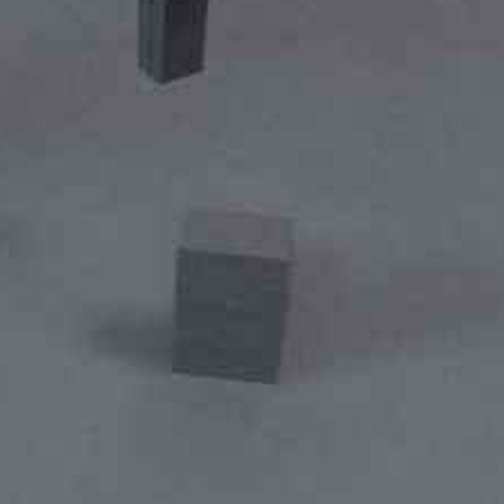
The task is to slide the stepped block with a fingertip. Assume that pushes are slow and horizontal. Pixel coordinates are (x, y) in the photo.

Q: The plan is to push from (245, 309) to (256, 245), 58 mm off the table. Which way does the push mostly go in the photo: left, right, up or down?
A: up

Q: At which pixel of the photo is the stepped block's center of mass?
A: (234, 293)

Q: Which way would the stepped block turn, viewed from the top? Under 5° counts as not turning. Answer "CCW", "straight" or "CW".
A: CCW
